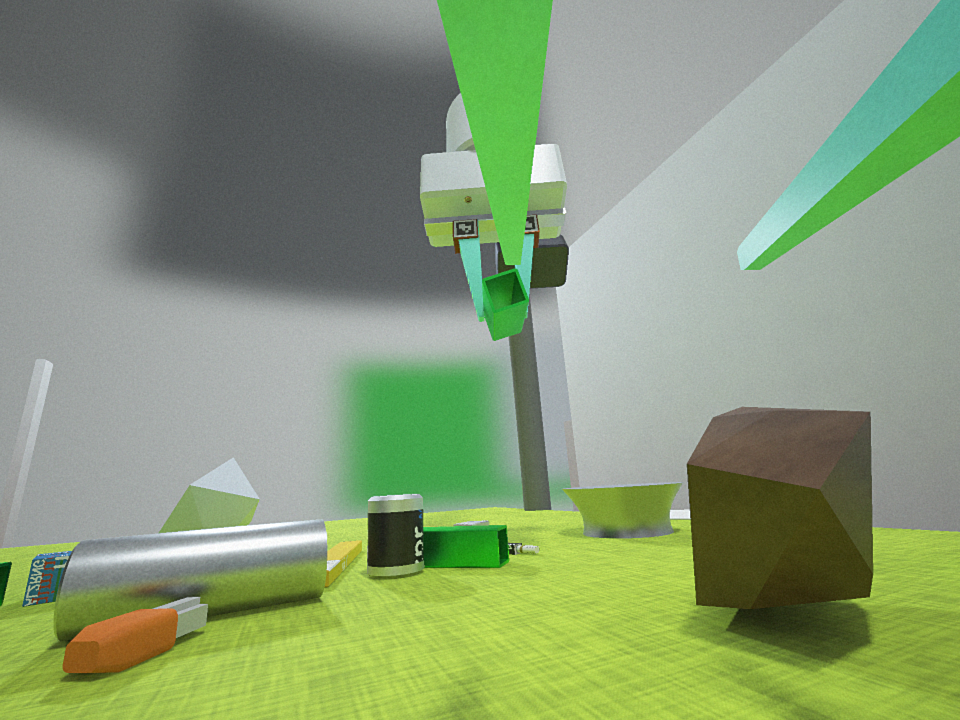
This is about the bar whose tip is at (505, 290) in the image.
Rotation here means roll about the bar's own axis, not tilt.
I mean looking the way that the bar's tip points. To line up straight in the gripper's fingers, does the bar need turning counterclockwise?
Yes

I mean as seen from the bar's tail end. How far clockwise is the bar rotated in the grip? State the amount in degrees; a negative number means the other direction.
15
